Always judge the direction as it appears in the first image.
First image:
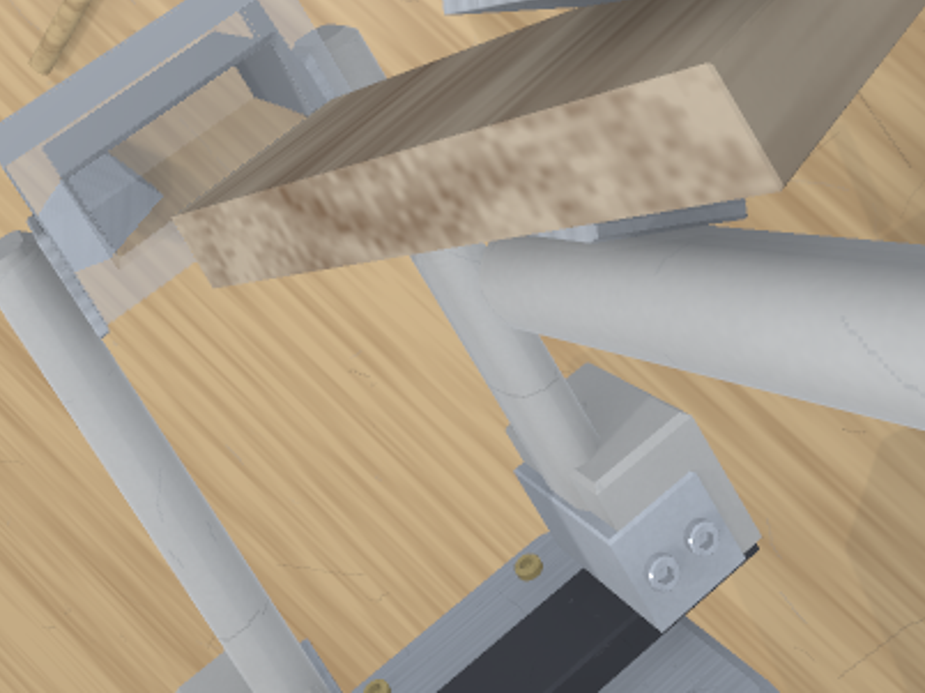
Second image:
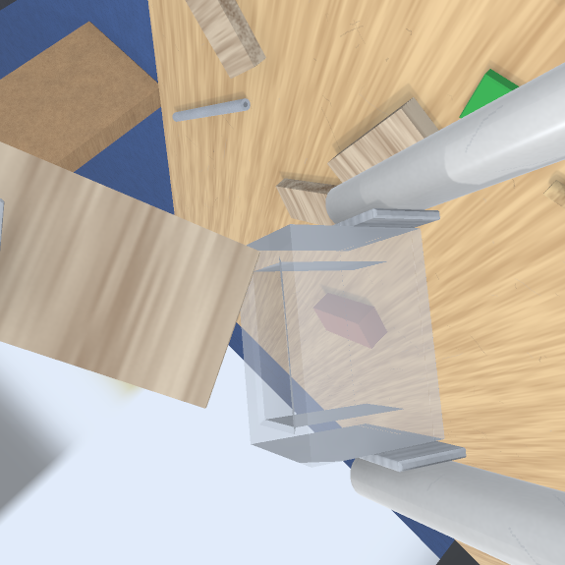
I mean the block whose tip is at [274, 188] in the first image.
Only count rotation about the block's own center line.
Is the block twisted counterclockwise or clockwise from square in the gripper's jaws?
Counterclockwise

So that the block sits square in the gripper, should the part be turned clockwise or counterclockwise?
Clockwise

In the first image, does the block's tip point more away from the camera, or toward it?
Away
